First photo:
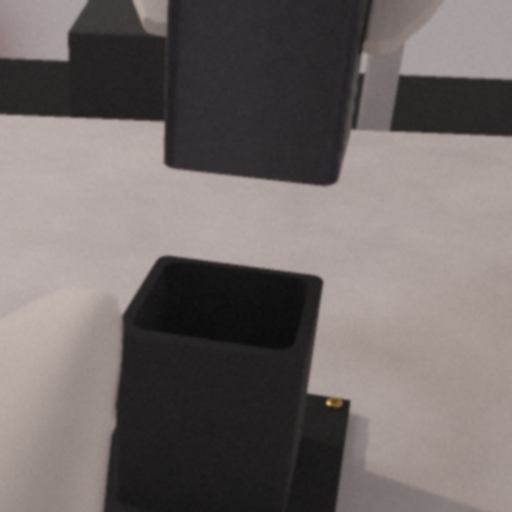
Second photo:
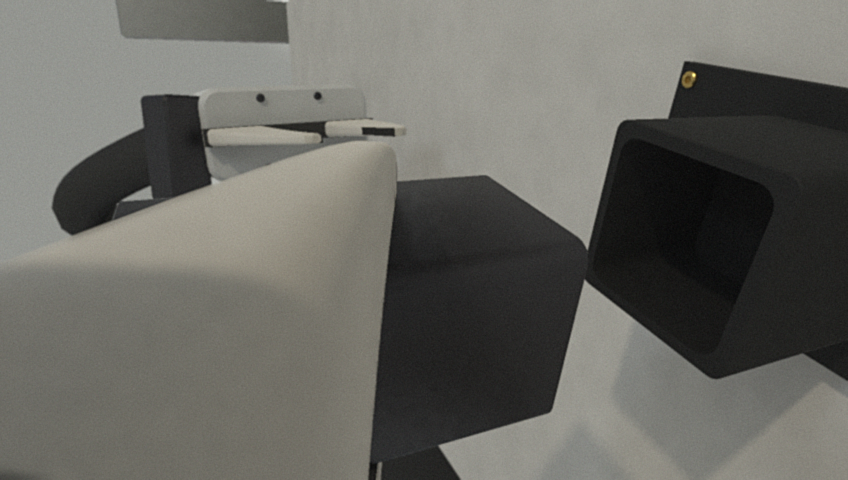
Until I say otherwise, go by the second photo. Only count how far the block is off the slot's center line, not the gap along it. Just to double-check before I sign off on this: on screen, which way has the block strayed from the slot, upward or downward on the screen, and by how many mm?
Downward, 4.9 mm
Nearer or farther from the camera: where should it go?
nearer
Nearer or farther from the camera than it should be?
farther
